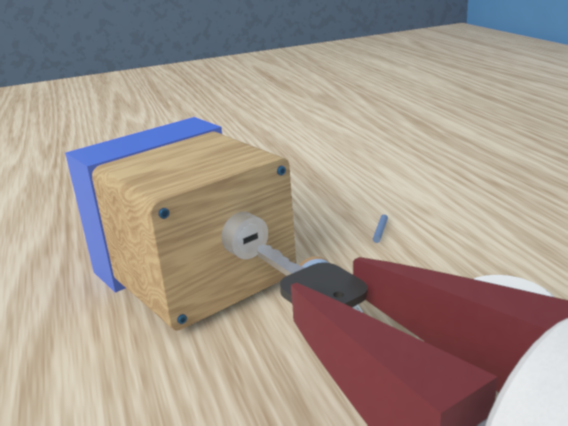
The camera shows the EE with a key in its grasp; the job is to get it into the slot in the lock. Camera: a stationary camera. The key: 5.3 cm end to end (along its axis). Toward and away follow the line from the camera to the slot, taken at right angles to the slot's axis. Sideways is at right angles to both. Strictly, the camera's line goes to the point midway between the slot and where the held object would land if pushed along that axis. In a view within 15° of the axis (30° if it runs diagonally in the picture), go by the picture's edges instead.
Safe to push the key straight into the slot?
Not yet. Swing the key's back end 2° up in the image, pivoting on its tip. Twist it 2° counterclockwise, as seen from its back end. Move the key 1.4 mm up in the image and 1.4 mm towards the camera. Then push it straight in.
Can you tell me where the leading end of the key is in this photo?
[260, 247]
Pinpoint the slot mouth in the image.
[250, 238]
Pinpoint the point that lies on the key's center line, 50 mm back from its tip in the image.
[342, 301]
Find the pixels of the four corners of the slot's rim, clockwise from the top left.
[242, 238], [257, 232], [258, 238], [243, 244]
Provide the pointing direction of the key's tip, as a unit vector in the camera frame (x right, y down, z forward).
[-0.62, -0.35, 0.70]
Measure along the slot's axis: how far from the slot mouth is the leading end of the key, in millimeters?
6.7 mm
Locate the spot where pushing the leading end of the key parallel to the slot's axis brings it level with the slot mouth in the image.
[251, 242]
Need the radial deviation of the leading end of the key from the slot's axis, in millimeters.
2.0 mm
